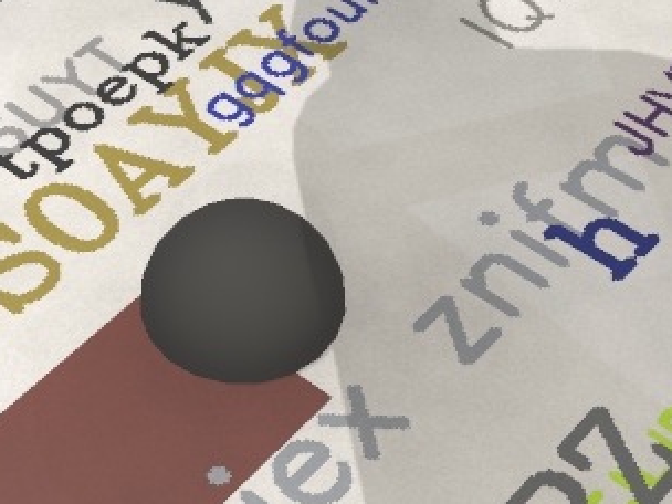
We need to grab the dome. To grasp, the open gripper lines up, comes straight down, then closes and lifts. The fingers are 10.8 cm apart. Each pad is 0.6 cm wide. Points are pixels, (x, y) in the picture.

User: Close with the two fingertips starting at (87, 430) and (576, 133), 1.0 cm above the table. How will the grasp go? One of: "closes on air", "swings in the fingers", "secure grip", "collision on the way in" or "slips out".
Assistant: slips out
